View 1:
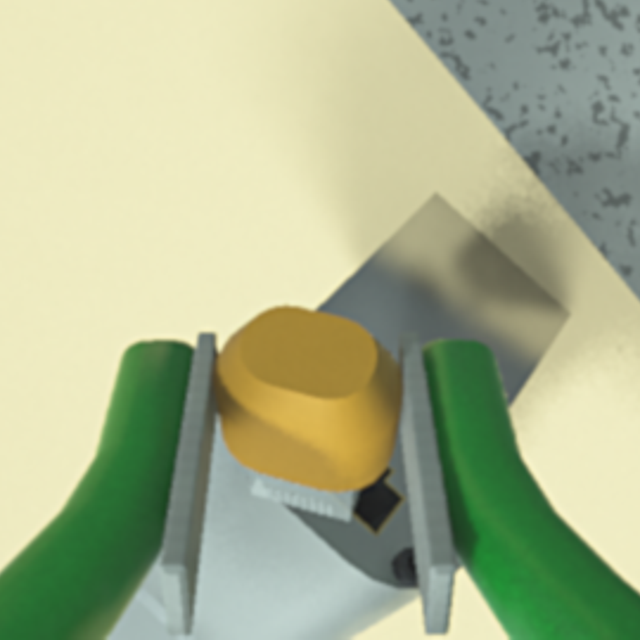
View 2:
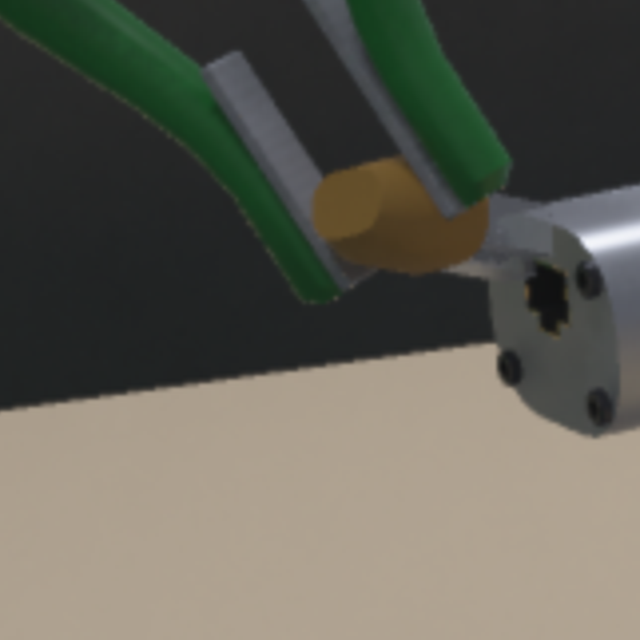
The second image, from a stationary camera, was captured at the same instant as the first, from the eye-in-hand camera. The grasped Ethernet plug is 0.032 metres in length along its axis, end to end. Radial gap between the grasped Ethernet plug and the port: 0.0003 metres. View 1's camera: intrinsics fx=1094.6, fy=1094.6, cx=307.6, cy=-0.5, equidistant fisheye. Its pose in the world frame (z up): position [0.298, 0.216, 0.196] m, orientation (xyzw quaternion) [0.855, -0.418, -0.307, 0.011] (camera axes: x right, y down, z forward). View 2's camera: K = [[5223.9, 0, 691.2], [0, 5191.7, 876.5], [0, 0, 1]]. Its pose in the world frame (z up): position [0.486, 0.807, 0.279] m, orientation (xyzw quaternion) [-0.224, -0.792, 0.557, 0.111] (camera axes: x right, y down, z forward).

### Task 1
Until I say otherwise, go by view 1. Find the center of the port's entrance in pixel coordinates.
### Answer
(353, 483)
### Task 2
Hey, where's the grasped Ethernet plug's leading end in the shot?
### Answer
(308, 483)
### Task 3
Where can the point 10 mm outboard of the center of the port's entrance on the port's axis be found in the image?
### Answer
(396, 448)
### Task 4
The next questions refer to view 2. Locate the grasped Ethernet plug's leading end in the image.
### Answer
(520, 238)
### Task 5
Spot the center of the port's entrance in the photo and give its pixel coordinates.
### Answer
(546, 290)
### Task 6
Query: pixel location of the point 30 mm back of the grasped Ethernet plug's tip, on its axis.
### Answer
(359, 206)
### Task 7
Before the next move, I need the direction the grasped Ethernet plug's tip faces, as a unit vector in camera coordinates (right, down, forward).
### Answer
[0.65, 0.04, 0.76]
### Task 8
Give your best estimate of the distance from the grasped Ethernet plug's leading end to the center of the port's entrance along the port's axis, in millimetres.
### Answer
5.3 mm
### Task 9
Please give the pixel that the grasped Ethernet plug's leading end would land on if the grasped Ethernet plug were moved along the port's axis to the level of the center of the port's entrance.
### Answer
(557, 230)
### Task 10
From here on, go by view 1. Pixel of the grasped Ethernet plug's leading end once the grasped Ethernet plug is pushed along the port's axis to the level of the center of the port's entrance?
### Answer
(287, 501)
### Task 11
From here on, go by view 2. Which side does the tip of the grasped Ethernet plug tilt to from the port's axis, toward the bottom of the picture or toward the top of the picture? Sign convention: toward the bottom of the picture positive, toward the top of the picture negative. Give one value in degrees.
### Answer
+15
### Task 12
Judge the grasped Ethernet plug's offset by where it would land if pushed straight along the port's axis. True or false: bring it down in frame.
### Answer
True
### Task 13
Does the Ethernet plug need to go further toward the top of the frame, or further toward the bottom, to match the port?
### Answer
Further toward the bottom
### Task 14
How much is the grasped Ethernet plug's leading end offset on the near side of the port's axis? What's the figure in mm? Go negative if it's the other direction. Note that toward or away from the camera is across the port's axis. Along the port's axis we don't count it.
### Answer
+6.9
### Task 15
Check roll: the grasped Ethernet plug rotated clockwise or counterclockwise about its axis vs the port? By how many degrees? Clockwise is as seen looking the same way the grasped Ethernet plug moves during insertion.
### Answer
Counterclockwise, 20°
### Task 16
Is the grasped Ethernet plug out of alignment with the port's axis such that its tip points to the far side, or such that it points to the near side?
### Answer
Far side
